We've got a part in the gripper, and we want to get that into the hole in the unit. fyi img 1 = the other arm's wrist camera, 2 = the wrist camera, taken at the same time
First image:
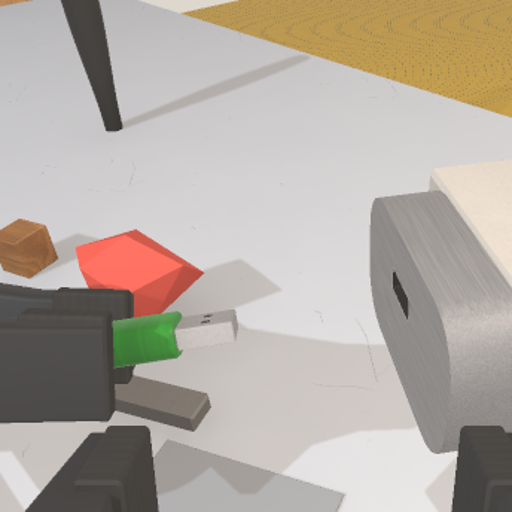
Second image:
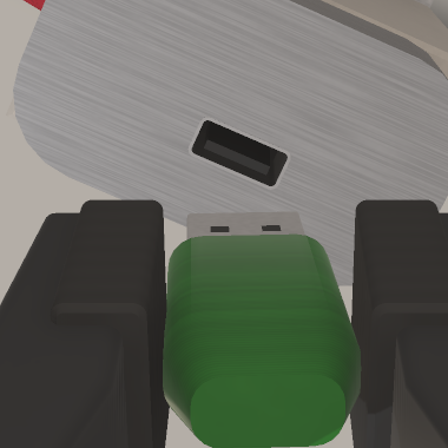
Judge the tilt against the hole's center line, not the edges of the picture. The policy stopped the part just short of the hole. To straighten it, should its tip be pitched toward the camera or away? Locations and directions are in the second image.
Its tip should be pitched toward the camera.
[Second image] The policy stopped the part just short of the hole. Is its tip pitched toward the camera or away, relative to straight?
Its tip is pitched away from the camera.
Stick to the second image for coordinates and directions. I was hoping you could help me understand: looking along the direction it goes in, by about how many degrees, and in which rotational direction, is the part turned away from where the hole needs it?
24.3° counterclockwise
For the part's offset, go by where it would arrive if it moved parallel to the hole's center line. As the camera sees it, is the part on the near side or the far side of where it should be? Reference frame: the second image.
the near side
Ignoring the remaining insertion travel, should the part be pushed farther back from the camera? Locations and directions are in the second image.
Yes.
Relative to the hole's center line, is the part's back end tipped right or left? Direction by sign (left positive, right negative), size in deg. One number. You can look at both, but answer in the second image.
-3.2
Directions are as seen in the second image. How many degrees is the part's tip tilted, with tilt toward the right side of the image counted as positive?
-3.2°
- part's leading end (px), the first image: (235, 324)
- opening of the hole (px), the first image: (400, 294)
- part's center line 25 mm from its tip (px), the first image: (119, 342)
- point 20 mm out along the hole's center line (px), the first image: (308, 306)
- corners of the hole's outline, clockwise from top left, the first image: (393, 267), (409, 301), (407, 321), (392, 287)
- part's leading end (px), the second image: (243, 231)
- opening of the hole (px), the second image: (239, 153)
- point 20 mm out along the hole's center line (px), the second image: (237, 200)
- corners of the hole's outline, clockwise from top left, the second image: (205, 118), (289, 155), (273, 187), (189, 151)
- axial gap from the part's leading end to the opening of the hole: 36 mm
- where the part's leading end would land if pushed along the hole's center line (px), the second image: (246, 139)
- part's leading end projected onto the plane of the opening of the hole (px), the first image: (400, 302)
